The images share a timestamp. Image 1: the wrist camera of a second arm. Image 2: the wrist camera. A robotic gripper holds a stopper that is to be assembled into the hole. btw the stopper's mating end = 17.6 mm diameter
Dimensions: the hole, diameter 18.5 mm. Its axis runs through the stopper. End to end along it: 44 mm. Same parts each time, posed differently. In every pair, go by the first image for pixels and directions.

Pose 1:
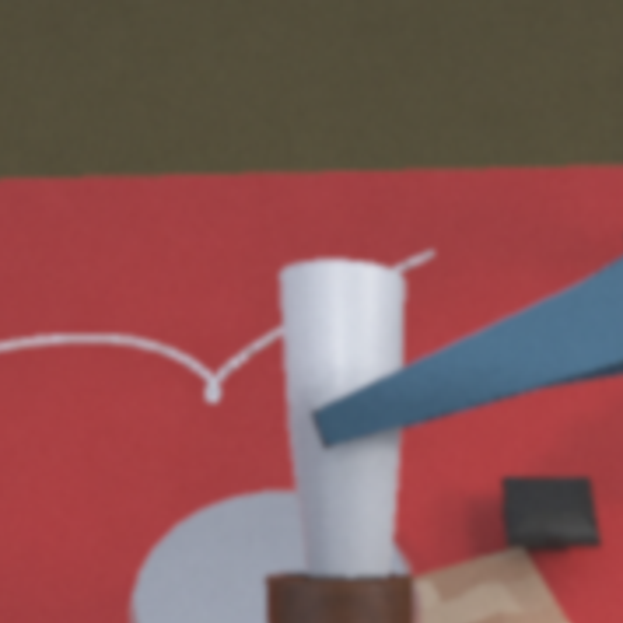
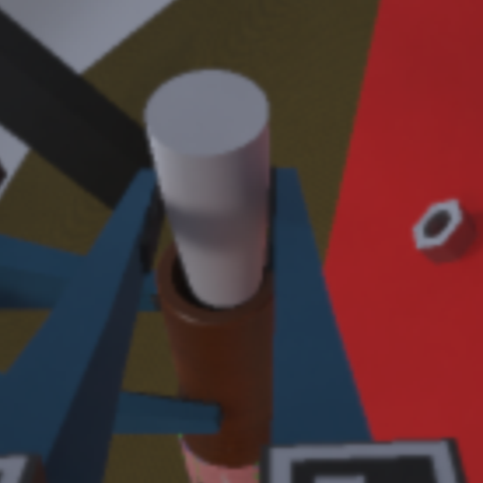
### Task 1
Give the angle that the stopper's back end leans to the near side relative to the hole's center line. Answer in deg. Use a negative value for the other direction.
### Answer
0
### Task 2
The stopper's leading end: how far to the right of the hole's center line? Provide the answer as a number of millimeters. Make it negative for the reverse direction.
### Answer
1.3
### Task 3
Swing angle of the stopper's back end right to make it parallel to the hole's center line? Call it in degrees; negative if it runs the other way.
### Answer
0
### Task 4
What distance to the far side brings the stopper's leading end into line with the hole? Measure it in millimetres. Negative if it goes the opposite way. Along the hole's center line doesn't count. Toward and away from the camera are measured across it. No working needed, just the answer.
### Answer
-1.7
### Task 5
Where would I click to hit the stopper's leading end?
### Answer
(348, 573)
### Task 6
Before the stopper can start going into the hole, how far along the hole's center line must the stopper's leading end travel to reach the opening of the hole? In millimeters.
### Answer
0.2 mm

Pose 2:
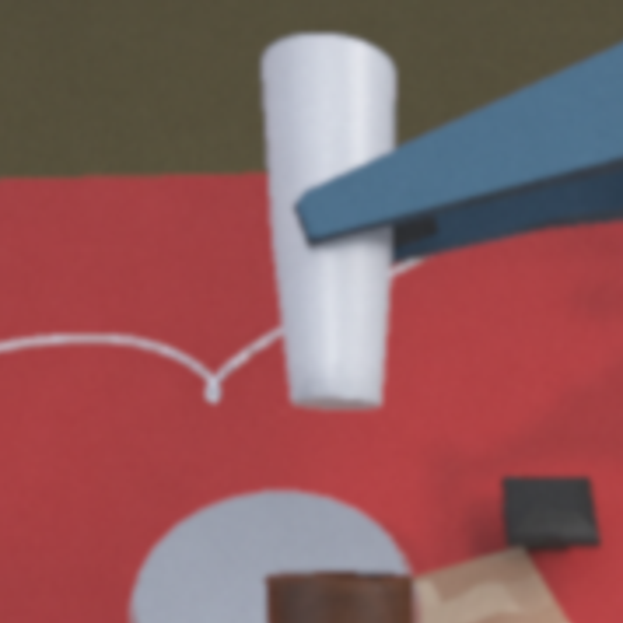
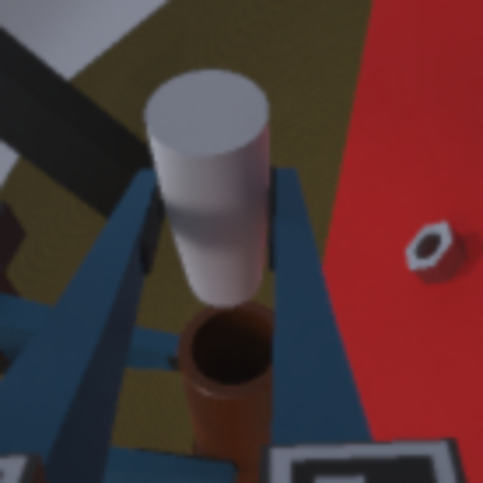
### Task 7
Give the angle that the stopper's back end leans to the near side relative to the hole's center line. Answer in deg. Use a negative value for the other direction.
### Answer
0
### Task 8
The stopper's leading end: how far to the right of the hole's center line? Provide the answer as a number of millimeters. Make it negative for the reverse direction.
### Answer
0.0
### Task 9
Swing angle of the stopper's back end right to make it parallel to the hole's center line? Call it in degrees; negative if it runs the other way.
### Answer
0
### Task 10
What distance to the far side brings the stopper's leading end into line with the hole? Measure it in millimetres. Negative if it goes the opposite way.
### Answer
0.0
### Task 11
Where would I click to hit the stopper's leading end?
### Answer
(336, 404)
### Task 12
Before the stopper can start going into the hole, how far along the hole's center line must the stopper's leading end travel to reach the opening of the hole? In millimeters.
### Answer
26.2 mm

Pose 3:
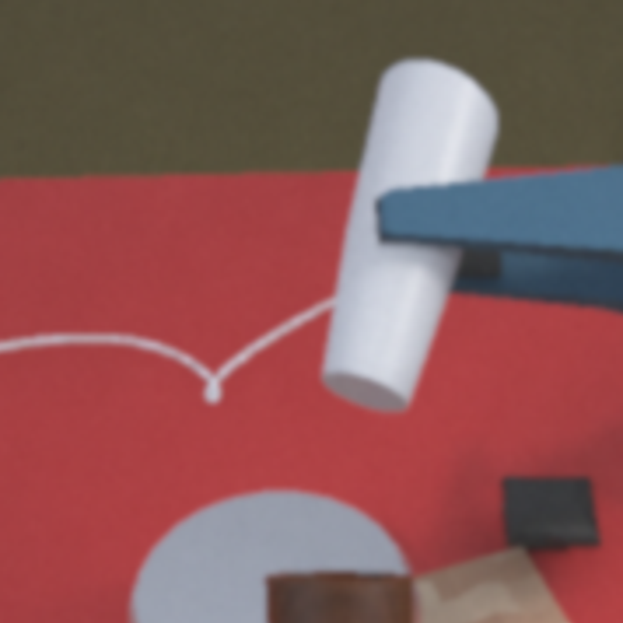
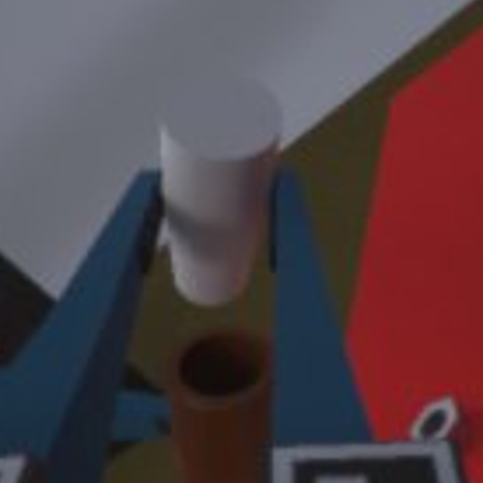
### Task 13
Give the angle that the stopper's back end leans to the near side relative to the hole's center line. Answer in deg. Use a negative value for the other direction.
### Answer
-10
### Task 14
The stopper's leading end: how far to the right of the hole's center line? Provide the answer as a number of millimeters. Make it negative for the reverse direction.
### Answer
4.5
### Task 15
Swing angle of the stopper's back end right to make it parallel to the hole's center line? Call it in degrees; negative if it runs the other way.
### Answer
-16
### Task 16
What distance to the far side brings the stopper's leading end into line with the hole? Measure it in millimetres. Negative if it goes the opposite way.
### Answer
-0.6
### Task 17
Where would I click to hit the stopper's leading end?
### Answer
(365, 392)
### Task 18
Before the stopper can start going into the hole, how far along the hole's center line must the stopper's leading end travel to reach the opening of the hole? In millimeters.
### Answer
28.1 mm

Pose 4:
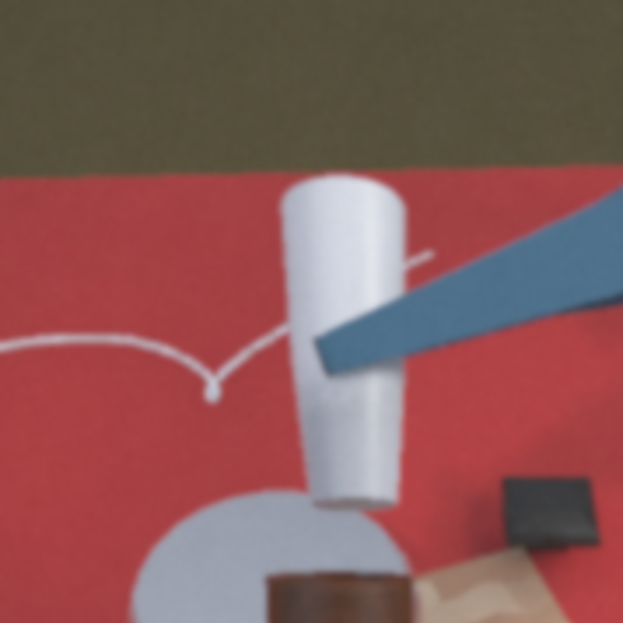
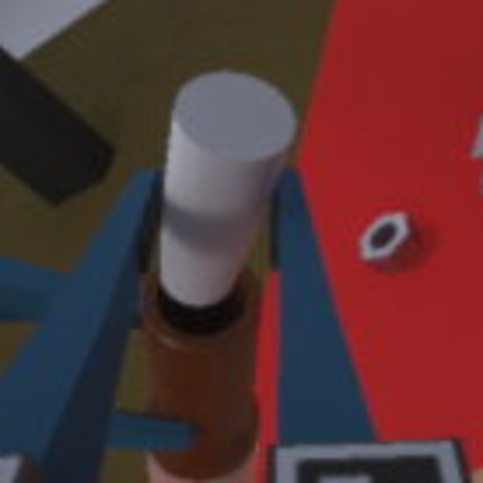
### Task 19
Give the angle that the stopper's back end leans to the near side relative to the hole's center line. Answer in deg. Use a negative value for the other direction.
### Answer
-8
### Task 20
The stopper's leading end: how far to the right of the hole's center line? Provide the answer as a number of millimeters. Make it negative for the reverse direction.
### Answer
2.5
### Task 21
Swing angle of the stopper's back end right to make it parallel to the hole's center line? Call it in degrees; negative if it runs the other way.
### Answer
1
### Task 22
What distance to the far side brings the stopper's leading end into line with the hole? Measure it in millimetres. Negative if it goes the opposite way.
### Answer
0.3
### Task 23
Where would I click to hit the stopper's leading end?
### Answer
(354, 504)
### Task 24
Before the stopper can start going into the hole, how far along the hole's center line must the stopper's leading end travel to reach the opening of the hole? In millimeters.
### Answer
11.2 mm

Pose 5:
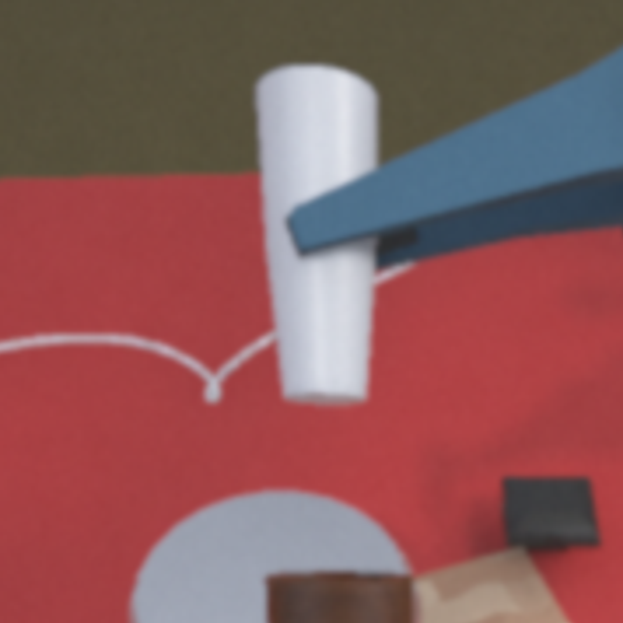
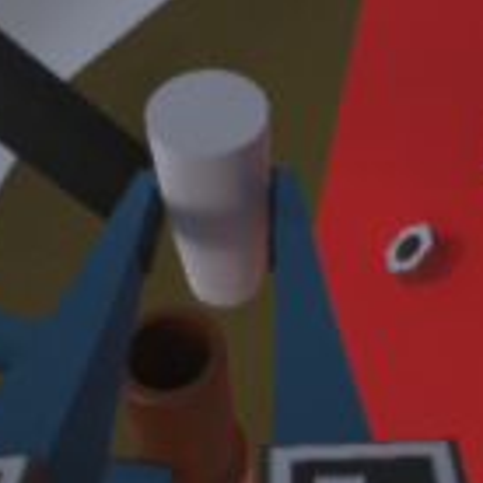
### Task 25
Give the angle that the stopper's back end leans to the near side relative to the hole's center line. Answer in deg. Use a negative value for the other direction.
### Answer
0
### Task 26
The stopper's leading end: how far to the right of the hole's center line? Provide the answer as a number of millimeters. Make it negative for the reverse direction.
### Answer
-1.8
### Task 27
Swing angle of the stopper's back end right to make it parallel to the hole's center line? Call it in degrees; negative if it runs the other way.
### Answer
0
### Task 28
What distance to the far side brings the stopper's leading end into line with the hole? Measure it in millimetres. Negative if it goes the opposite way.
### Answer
-14.1
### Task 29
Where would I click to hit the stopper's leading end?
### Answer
(325, 398)
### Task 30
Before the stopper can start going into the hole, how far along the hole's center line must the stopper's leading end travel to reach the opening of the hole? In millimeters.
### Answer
28.8 mm
